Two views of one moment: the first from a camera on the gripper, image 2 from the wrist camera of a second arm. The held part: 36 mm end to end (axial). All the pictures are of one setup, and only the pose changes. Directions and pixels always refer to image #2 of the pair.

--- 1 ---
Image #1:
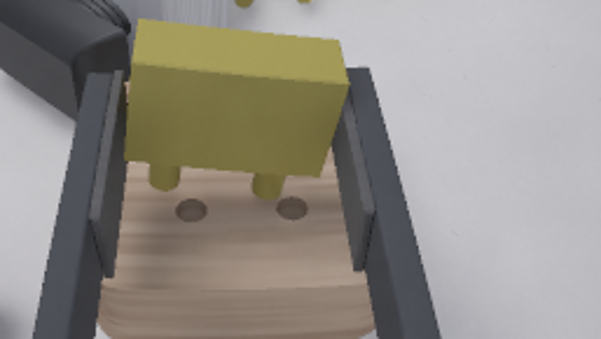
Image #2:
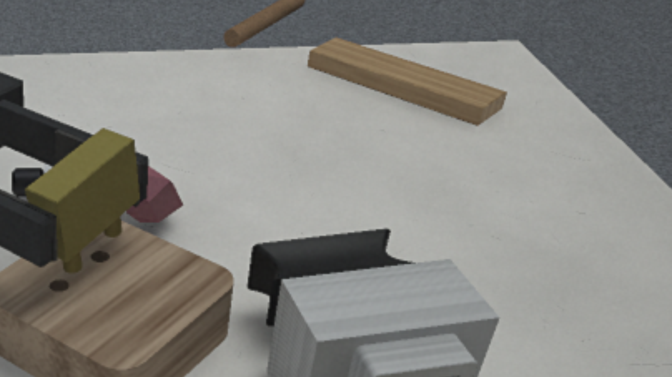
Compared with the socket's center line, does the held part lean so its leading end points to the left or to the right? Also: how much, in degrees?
6° right
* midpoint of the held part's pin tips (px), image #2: (93, 250)
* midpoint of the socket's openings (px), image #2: (80, 270)
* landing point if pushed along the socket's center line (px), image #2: (93, 264)

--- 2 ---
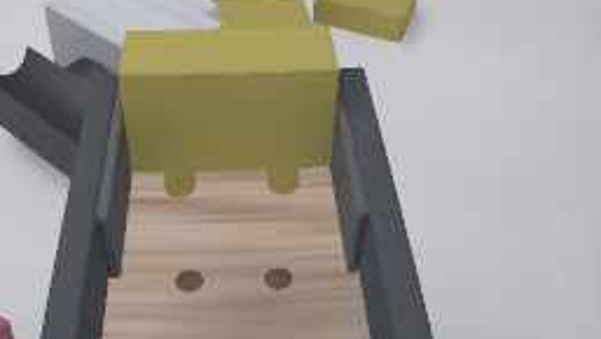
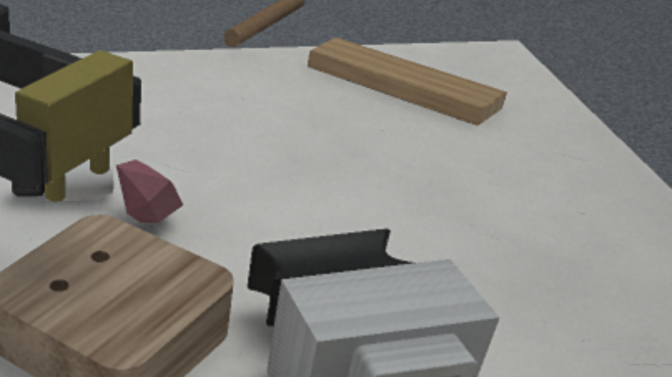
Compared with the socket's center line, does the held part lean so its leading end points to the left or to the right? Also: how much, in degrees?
0°
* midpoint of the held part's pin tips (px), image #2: (78, 183)
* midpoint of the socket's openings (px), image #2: (80, 270)
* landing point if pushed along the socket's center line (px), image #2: (80, 270)

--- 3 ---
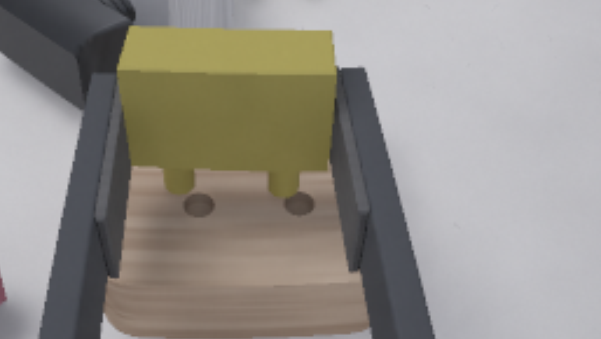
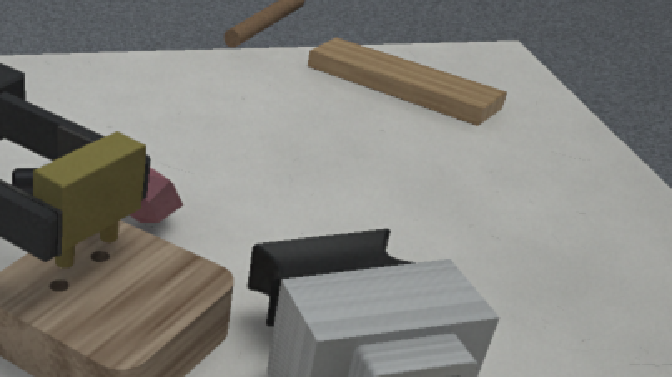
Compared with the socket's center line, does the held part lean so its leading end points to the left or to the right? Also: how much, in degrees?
3° left
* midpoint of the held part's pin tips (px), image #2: (86, 250)
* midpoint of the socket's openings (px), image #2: (80, 270)
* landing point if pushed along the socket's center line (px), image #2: (87, 265)
